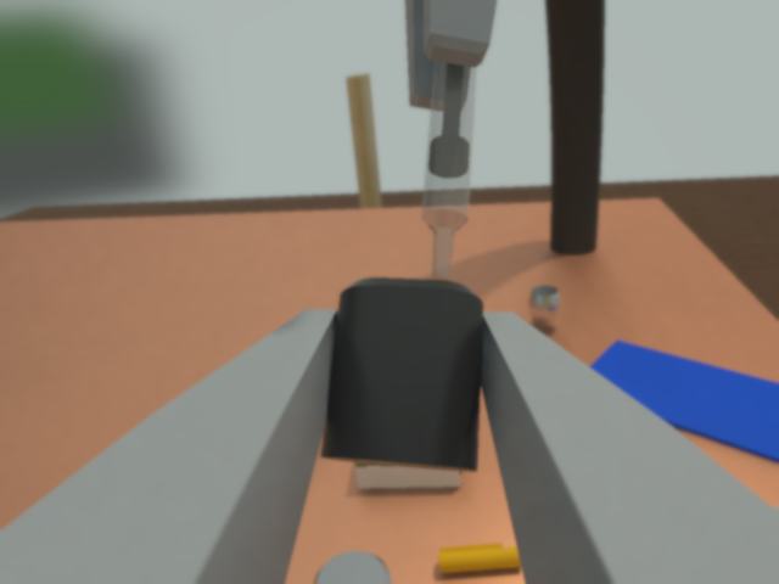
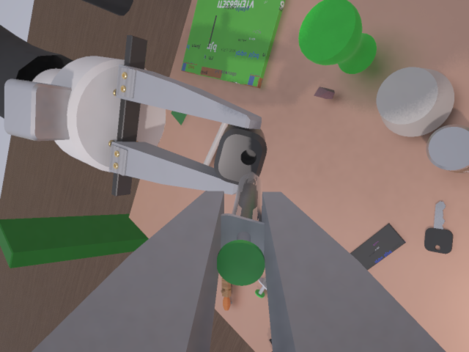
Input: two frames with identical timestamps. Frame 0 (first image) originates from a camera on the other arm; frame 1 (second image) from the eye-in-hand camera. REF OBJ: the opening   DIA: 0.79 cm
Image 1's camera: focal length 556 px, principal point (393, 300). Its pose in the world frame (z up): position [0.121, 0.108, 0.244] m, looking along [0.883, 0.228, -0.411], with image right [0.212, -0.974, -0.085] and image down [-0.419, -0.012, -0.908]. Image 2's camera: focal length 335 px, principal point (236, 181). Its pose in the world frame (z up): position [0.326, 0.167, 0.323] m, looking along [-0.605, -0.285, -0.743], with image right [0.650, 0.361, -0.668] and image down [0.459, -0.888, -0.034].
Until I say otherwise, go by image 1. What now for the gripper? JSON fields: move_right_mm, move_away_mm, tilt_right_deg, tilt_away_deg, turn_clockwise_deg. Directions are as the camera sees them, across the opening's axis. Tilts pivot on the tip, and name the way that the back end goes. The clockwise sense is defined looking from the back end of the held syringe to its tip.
{"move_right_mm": -7.1, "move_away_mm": -2.9, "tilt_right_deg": 0, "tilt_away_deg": 2, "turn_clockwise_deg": 0}
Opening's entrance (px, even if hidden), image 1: (405, 300)
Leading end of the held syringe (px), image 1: (440, 279)
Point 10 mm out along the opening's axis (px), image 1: (409, 256)
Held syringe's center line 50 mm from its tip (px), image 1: (454, 83)
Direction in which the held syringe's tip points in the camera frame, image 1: [-0.09, 0.96, -0.27]
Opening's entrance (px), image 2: (248, 157)
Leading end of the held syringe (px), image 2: (251, 175)
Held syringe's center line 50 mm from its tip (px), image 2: (246, 216)
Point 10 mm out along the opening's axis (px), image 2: (248, 162)
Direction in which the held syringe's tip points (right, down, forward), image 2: [0.08, -0.29, 0.95]
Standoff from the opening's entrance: 6.3 mm
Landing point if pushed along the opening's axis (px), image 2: (251, 172)
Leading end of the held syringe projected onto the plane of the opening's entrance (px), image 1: (438, 307)
